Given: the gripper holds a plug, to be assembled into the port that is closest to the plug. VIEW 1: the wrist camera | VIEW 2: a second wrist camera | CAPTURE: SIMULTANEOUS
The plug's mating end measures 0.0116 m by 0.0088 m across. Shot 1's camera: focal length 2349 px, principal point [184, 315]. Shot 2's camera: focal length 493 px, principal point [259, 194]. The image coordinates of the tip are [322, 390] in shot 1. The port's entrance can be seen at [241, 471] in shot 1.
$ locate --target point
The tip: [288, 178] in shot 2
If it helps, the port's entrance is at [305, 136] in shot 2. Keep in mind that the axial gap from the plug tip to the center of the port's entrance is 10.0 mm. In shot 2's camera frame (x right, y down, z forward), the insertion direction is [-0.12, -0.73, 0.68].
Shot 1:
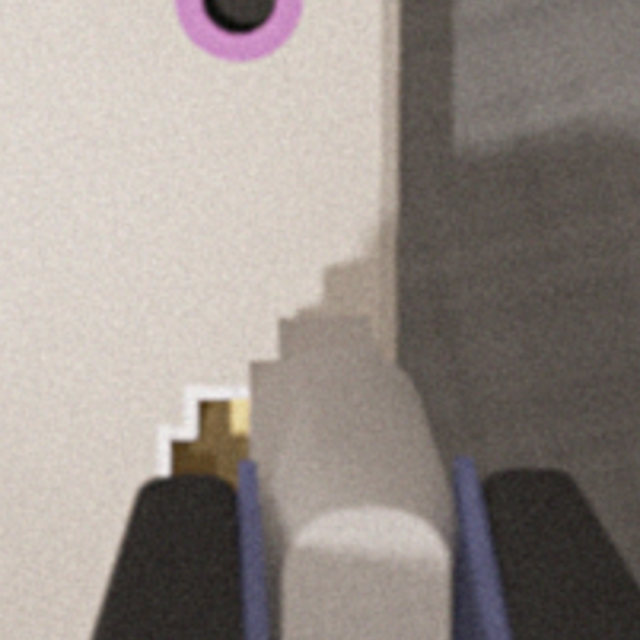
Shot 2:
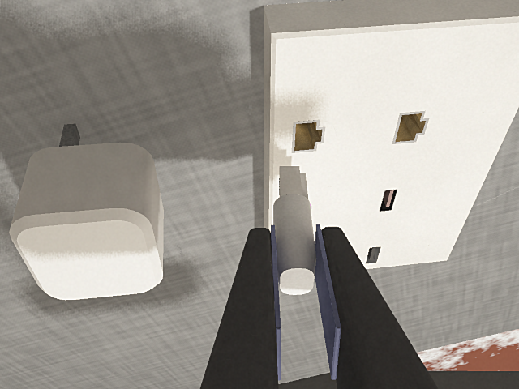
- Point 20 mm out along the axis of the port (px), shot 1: [216, 550]
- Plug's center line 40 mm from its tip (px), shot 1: [362, 594]
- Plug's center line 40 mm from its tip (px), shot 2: [296, 274]
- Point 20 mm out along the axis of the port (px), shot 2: [317, 178]
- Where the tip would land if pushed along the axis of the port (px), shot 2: [284, 158]
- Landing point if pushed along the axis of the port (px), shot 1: [329, 359]
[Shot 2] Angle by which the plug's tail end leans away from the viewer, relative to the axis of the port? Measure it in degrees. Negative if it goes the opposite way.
-4
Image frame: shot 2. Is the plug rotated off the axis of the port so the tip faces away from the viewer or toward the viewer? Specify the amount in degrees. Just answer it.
Away, 4 degrees
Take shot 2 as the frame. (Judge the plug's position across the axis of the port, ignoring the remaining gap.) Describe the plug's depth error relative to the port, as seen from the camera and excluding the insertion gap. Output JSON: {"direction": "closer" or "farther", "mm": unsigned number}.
{"direction": "farther", "mm": 7.4}
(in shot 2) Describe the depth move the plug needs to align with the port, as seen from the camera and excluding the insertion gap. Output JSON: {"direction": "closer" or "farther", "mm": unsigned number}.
{"direction": "closer", "mm": 7.4}
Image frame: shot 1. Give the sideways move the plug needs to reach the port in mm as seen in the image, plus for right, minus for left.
-4.3 mm
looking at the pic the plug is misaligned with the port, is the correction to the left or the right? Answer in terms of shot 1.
to the left
